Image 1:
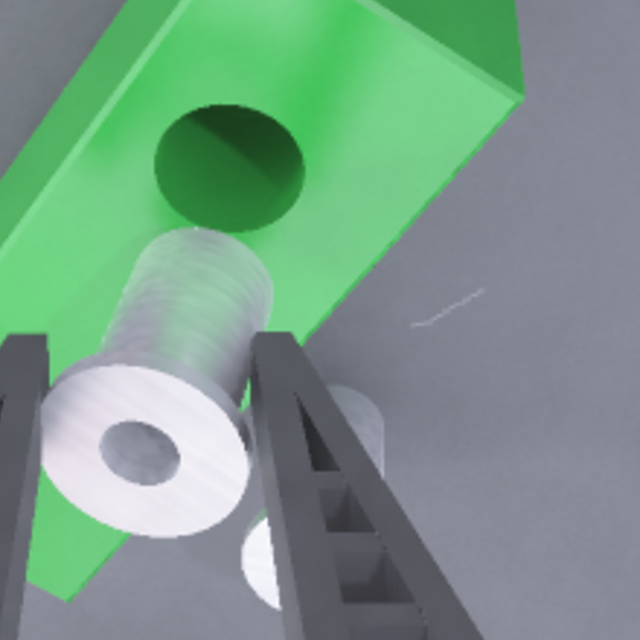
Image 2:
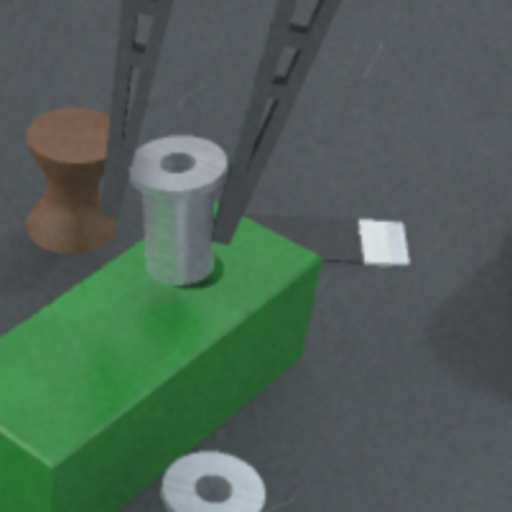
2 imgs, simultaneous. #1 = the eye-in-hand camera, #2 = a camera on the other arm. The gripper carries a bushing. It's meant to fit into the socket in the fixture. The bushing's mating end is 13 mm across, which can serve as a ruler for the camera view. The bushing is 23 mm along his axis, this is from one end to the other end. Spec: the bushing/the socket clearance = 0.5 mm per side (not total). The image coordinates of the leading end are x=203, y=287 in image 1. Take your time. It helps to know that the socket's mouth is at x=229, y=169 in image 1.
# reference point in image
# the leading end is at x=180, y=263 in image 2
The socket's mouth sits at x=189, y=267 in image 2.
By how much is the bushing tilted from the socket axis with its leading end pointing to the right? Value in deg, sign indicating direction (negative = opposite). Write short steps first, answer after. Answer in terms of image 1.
Leading end at x=203, y=287
20 mm back along its center line: x=149, y=428
If it were straight, that would be at x=177, y=432
The difference has a component of 28.2 px to the left
At about 12.35 px/mm, that's 28.2 / 12.35 = 2.3 mm
Its rear end leans asin(2.3 / 20) = 7° that way, so its leading end points to the right
Final answer: 7
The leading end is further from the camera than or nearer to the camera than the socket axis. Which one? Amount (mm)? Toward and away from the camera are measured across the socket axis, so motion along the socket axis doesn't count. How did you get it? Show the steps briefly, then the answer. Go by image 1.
Image 1: leading end at x=203, y=287, socket at x=229, y=169
Image 2: leading end at x=180, y=263, socket at x=189, y=267
Let g be the gap along the axis, d the offset away from image 1's camera, and s the offset to the right in image 1
s ≈ -0.4 mm
In image 1 it looks 10.9 mm out along the axis: 0.54 g + 0.84 d = 10.9
In image 2 it looks 0.5 mm out along the axis: 0.78 g - 0.62 d - 0.1 s = 0.5
Solving: g = 7.2 mm, d = 8.3 mm
Final answer: 8.3 mm further
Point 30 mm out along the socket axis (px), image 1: x=192, y=376
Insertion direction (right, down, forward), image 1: [0.13, -0.52, 0.84]
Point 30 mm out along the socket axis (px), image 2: x=205, y=141
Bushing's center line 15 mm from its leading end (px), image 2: x=178, y=199
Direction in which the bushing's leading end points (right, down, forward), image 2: [0.14, 0.73, 0.67]
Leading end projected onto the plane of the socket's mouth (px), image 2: x=176, y=292
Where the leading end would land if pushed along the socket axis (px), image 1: x=211, y=242
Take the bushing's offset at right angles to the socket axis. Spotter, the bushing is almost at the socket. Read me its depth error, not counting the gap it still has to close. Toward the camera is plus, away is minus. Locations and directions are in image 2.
+8.2 mm
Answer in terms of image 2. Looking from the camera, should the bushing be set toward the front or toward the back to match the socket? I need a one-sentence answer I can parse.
It should be set toward the back.
